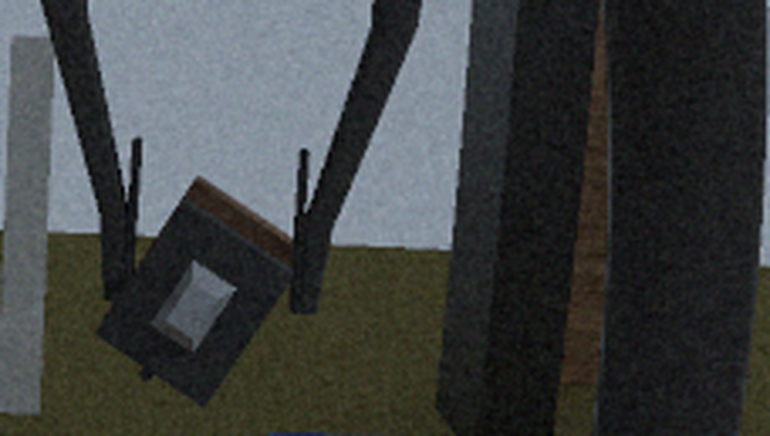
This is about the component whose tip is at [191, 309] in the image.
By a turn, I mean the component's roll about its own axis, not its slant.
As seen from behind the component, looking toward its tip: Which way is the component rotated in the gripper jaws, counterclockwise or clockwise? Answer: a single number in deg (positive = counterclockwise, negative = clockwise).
+30
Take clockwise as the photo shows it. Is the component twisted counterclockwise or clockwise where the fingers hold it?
clockwise
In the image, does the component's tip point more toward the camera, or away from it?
toward
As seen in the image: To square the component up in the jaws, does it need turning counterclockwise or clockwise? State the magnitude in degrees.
counterclockwise, 30°
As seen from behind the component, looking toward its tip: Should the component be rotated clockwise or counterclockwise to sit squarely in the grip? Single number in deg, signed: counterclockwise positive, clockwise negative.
-30
